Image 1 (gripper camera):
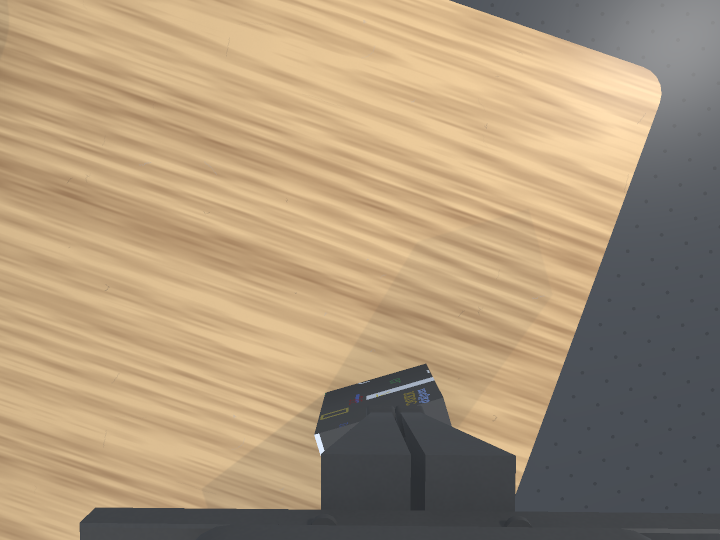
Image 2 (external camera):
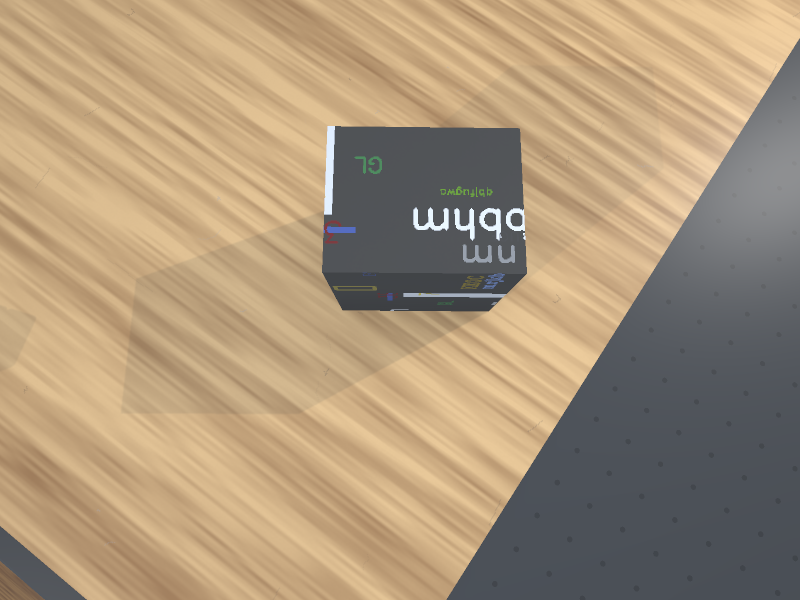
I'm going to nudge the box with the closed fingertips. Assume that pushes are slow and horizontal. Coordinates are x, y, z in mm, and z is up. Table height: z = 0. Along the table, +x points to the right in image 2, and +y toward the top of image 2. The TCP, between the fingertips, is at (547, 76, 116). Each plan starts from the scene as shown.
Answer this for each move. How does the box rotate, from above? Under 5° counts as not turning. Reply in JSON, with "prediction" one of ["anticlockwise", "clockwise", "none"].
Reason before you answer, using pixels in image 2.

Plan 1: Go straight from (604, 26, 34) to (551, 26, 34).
Center of mass: (419, 231)
Path: (603, 263) to (452, 261)
Looking along the push, its line passes 12 mm left of the center of mass.
Pushing on the left turns it clockwise.
Answer: {"prediction": "clockwise"}

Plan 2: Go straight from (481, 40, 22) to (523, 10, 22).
Center of mass: (419, 231)
Path: (263, 236) to (374, 314)
Looking along the push, its line passes 33 mm right of the center of mass.
Pushing on the right turns it counterclockwise.
Answer: {"prediction": "anticlockwise"}

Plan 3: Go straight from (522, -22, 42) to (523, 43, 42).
Center of mass: (419, 231)
Path: (369, 402) to (372, 207)
Looking along the push, its line passes 16 mm left of the center of mass.
Pushing on the left turns it clockwise.
Answer: {"prediction": "clockwise"}

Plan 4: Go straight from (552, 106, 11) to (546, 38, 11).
Center of mass: (419, 231)
Path: (445, 98) to (433, 250)
Looking along the push, its line passes 7 mm left of the center of mass.
Pushing on the left turns it clockwise.
Answer: {"prediction": "clockwise"}

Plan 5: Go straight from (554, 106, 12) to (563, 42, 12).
Center of mass: (419, 231)
Path: (451, 96) to (475, 239)
Looking along the push, its line passes 24 mm left of the center of mass.
Pushing on the left turns it clockwise.
Answer: {"prediction": "clockwise"}
